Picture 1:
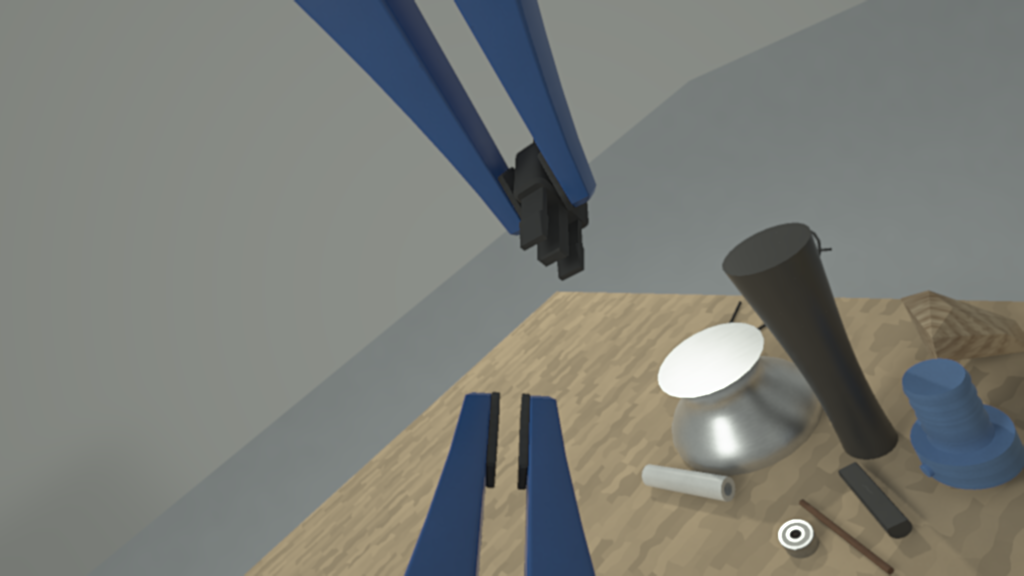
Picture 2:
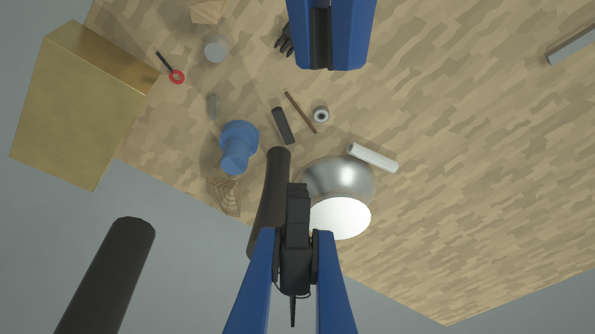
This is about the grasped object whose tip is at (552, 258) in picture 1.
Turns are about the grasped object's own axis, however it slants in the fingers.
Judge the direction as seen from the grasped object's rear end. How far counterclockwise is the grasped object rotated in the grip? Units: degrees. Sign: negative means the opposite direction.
-4
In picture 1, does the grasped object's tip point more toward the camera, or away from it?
toward
